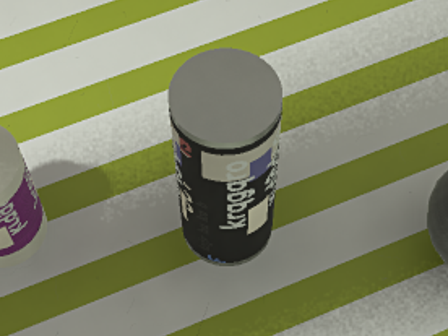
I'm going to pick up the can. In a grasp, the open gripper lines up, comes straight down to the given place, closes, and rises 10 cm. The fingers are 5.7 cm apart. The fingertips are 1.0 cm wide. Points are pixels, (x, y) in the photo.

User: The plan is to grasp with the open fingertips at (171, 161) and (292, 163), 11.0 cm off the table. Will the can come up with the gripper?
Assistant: No.
